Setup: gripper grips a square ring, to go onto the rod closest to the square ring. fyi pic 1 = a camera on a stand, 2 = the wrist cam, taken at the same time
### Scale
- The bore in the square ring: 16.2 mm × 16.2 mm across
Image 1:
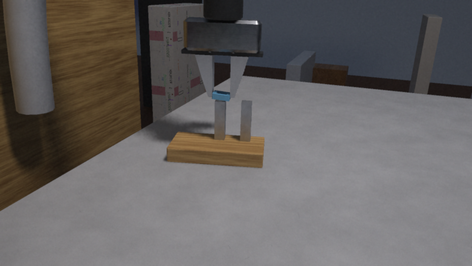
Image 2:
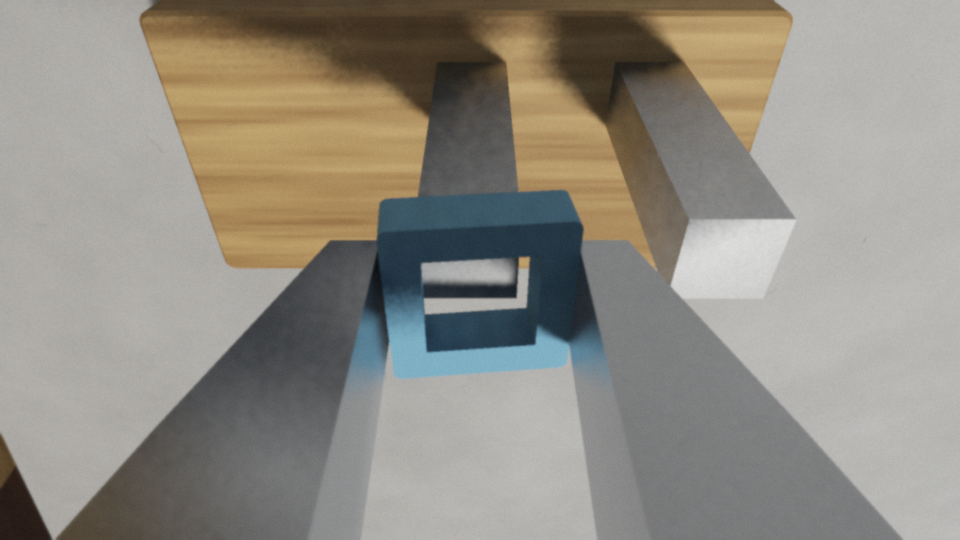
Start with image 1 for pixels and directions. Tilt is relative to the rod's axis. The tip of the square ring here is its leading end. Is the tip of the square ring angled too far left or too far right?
Too far left
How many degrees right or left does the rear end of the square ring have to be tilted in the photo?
6° left.
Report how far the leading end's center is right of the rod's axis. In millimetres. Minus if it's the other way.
1
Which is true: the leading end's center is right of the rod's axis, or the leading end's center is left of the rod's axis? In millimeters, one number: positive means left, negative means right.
-1
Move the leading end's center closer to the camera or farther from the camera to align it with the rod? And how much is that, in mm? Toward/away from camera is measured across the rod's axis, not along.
0 mm
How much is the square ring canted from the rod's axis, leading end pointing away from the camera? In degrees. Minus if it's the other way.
-2
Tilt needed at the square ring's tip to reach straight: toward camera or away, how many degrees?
Away, 2°
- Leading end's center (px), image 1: [221, 98]
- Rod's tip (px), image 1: [220, 100]
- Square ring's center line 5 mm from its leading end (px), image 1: [221, 95]
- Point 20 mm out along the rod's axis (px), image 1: [220, 87]
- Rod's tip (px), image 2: [468, 261]
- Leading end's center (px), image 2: [475, 270]
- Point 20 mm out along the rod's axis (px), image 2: [466, 358]
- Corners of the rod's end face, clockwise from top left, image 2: [414, 219], [521, 219], [516, 298], [421, 298]
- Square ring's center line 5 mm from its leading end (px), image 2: [478, 290]
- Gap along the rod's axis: 3 mm
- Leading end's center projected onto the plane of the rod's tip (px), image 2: [475, 258]
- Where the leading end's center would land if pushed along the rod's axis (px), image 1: [221, 100]
